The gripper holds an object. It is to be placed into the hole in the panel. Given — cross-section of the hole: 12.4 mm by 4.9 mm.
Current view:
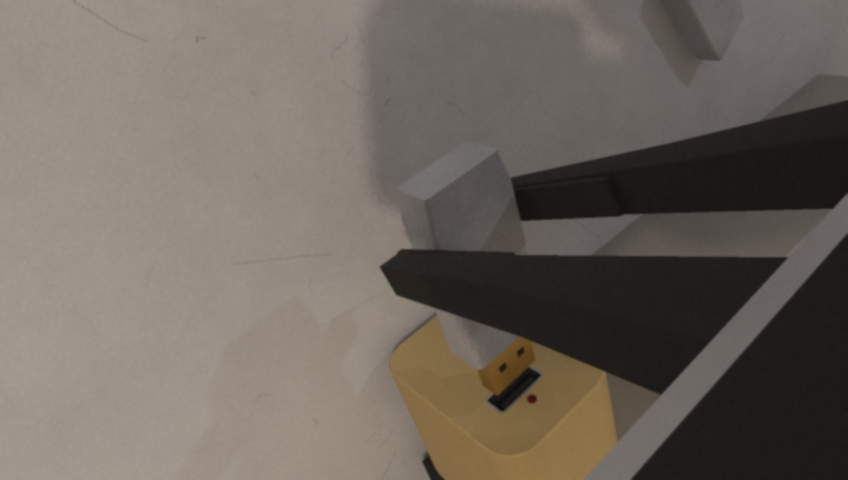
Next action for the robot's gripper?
It's lined up and straight, so push it straight in.
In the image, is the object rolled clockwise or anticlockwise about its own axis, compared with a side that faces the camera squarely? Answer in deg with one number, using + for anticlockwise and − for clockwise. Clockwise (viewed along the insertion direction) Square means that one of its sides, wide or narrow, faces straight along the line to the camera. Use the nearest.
33
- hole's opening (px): (514, 387)
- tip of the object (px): (509, 373)
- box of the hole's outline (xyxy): [486, 364, 541, 412]
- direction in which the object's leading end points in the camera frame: [0.29, 0.78, 0.55]
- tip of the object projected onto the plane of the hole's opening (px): (514, 388)
